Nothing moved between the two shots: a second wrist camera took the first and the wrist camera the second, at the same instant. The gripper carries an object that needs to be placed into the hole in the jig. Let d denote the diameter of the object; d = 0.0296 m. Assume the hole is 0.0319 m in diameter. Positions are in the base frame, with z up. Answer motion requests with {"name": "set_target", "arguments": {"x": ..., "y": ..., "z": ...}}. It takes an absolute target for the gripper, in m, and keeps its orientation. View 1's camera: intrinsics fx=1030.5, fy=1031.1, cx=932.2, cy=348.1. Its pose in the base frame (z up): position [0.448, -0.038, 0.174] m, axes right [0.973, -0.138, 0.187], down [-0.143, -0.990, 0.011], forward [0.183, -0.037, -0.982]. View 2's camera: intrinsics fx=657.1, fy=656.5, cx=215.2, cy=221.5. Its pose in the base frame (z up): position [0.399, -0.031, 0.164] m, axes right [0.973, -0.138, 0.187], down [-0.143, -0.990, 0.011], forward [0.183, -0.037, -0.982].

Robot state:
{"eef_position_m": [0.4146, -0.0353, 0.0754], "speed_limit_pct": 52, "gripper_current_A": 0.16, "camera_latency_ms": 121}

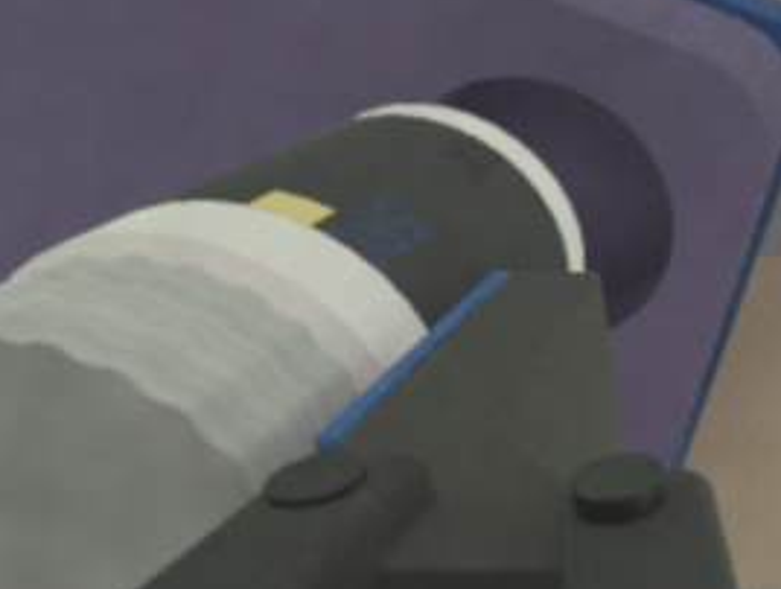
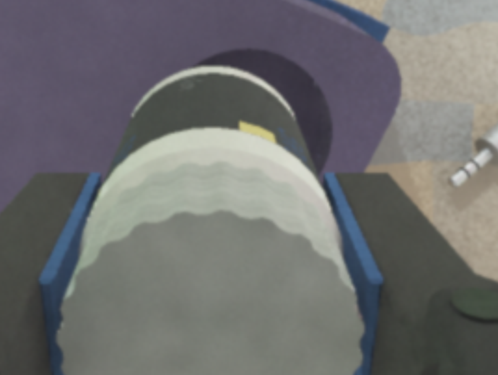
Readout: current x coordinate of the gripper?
0.4146 m
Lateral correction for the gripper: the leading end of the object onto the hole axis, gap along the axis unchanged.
{"name": "set_target", "arguments": {"x": 0.4205, "y": -0.0364, "z": 0.0762}}
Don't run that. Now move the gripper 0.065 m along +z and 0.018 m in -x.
{"name": "set_target", "arguments": {"x": 0.3966, "y": -0.0353, "z": 0.1404}}
